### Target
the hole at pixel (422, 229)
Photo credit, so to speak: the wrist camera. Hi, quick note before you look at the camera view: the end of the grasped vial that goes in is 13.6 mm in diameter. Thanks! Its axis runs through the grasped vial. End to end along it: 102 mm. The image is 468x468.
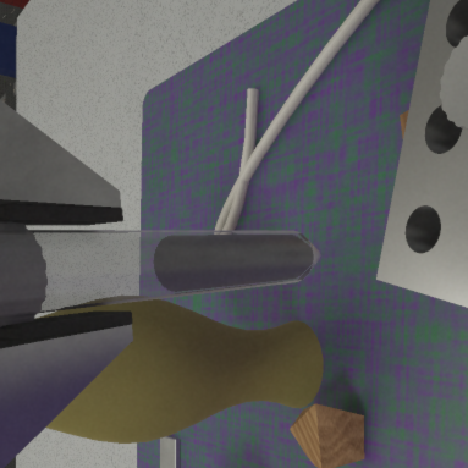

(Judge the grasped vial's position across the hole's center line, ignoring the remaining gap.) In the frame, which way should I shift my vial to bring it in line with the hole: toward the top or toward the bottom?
top
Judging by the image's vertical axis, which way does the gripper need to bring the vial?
Up
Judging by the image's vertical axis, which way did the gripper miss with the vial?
Down
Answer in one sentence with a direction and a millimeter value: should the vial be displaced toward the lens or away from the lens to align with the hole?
It should be displaced 5.7 mm toward the lens.
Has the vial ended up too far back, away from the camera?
Yes
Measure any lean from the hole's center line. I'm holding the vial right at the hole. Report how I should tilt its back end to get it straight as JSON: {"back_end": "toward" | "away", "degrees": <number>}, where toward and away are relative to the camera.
{"back_end": "away", "degrees": 21}
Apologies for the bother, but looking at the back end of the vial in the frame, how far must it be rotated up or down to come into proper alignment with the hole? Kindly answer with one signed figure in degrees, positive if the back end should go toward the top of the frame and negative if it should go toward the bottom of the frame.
+4°
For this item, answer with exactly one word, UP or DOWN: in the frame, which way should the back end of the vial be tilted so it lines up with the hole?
UP
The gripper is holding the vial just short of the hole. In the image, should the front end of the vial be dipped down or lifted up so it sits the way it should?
down
